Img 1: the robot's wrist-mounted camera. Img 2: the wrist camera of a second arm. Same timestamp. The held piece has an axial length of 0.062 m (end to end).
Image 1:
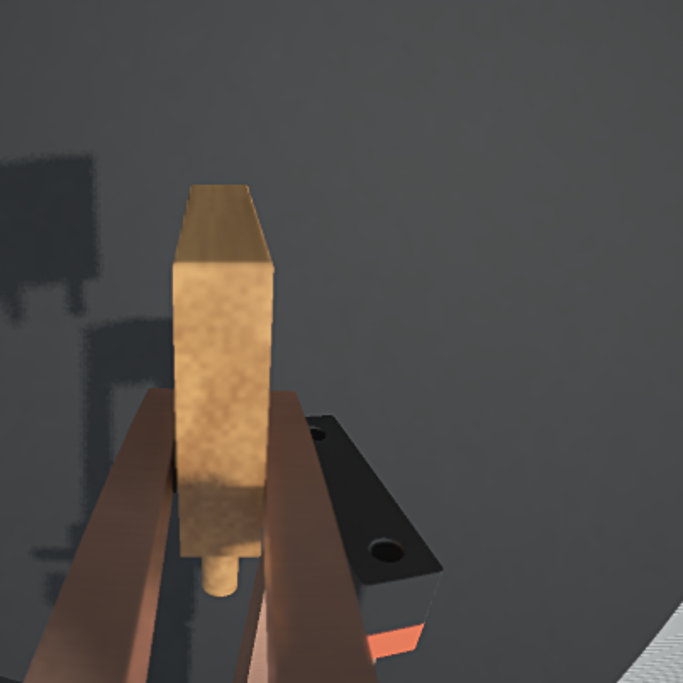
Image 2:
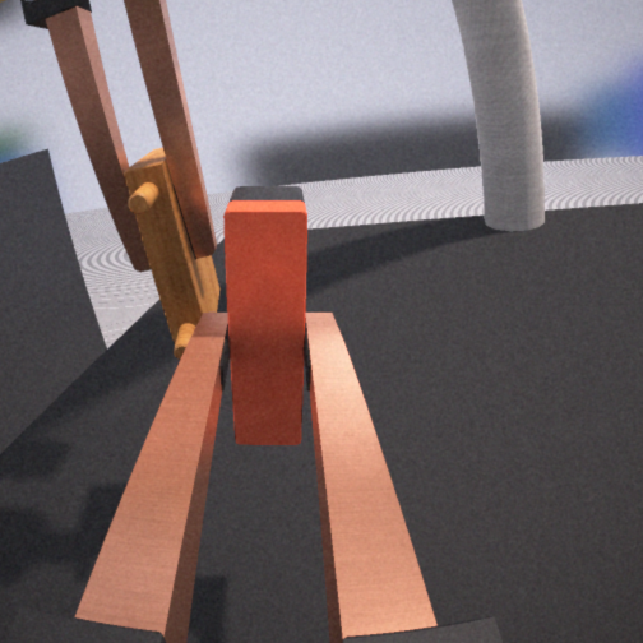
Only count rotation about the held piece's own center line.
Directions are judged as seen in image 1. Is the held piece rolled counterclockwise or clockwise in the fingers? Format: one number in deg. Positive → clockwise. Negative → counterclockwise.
-2
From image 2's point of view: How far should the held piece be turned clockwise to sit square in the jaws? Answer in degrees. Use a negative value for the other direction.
-2
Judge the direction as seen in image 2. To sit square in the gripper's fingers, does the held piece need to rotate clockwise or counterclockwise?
counterclockwise
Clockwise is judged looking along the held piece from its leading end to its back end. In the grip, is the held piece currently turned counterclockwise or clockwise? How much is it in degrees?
clockwise, 2 degrees
